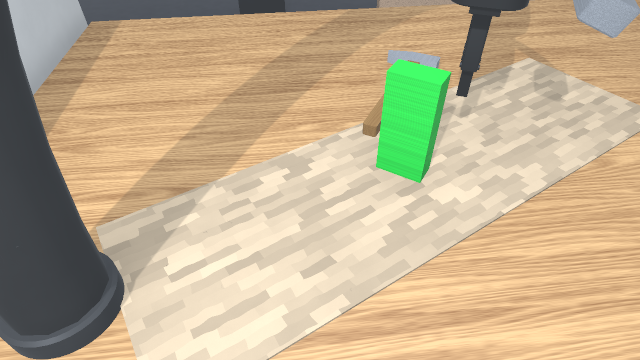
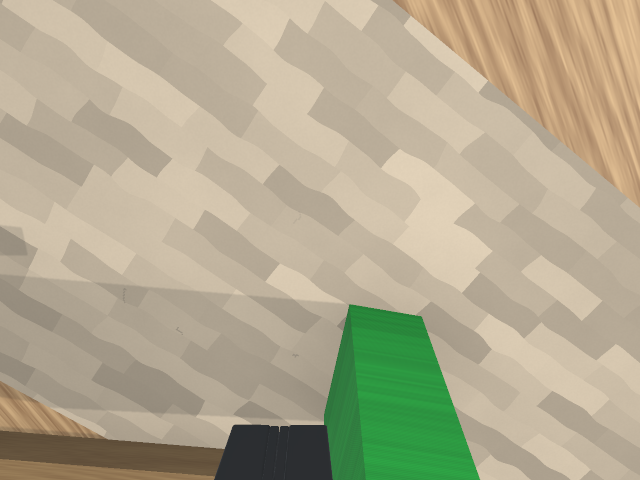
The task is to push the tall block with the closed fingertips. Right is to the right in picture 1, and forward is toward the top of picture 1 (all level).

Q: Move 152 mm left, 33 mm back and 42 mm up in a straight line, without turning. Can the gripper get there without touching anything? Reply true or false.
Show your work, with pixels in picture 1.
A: Path of the gripper's tip: (462, 91) to (312, 69)
Height above the table: 92 mm to 134 mm
After 9 mm, a finger hits the tall block at (451, 71).
Answer: false
